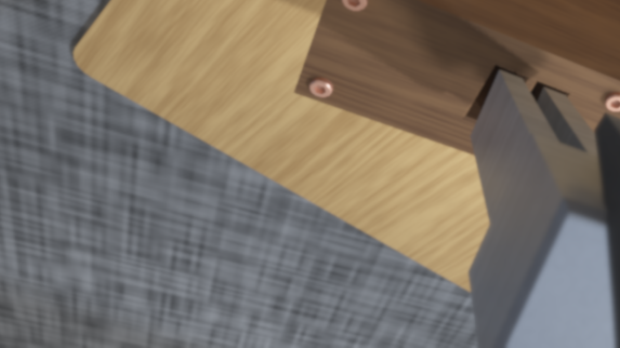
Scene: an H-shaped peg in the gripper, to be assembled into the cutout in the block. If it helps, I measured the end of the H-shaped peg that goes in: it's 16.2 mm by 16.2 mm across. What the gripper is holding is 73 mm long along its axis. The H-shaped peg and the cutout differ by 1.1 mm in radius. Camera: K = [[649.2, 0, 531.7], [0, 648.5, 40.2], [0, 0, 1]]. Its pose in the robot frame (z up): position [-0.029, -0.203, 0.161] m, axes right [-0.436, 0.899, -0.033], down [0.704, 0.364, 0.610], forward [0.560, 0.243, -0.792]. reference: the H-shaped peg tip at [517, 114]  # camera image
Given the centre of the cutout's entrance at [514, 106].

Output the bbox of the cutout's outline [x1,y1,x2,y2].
[465, 69, 565, 139]
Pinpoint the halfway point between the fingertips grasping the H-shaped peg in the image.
[576, 204]
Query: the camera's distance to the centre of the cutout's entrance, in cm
15.7 cm
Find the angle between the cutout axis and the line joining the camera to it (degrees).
44
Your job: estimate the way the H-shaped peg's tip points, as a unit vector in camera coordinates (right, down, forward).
[-0.17, -0.21, 0.96]
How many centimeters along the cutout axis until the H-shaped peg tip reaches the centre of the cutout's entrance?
1.0 cm
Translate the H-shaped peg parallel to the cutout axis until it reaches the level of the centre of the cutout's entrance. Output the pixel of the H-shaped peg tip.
[519, 85]
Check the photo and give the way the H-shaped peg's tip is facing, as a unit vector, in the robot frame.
[0.46, 0.00, -0.89]
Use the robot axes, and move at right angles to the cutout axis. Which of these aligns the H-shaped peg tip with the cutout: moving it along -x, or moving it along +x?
+x
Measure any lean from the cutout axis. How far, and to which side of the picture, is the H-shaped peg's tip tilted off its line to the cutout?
10° to the left
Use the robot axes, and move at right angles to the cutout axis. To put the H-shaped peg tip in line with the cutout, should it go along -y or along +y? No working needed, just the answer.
+y
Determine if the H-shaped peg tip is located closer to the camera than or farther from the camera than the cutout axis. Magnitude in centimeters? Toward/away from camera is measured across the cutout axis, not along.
0.7 cm closer
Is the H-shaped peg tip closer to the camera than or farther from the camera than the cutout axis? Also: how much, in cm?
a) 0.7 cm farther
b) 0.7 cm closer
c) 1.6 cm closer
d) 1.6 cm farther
b
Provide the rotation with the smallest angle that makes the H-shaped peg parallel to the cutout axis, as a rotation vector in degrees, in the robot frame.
[0, 28, 0]
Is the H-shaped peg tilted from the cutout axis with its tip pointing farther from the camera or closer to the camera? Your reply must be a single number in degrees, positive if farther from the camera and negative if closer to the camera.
26
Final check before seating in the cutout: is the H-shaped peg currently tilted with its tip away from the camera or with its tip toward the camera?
It is tilted with its tip 26° away from the camera.
